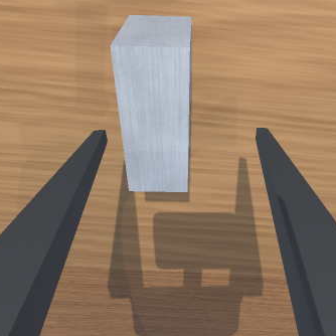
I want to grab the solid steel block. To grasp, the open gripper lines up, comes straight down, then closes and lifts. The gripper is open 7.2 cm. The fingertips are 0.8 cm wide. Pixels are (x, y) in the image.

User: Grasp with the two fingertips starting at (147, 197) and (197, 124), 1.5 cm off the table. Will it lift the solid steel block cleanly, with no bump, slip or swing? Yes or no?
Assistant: No
